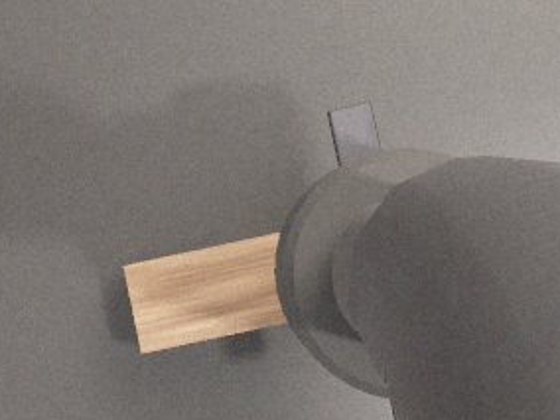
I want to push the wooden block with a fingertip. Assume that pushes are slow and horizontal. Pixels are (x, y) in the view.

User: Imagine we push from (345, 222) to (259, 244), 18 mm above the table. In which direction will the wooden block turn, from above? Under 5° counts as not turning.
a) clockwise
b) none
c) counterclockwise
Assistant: c
